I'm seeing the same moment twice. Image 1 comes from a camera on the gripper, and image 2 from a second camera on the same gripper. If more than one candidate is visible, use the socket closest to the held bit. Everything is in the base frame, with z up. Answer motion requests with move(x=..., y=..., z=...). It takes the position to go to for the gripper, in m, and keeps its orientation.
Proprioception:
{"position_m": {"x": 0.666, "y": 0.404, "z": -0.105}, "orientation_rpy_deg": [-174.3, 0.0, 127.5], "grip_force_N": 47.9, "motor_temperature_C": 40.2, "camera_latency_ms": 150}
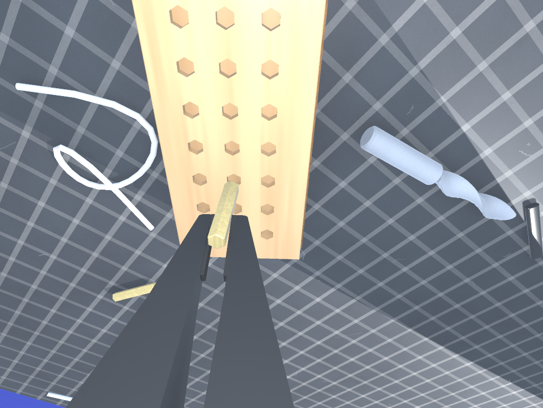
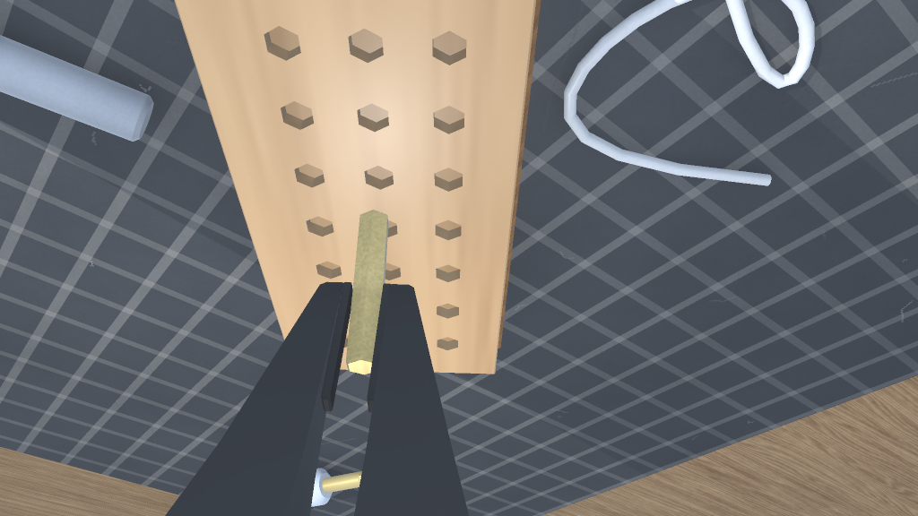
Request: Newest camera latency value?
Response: 150 ms
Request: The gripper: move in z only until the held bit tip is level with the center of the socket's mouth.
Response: move(x=0.666, y=0.404, z=-0.114)
